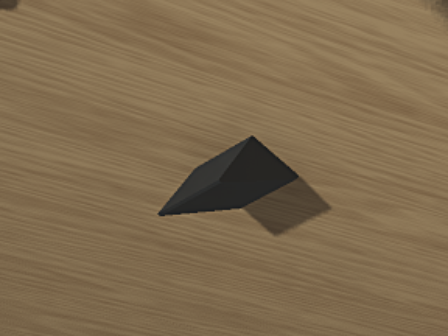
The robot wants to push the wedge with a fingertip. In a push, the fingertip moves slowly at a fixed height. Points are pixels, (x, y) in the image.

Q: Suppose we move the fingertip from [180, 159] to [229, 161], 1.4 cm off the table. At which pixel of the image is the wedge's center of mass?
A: [229, 181]

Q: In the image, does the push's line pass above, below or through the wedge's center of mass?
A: Above it

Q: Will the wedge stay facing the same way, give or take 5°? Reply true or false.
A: false
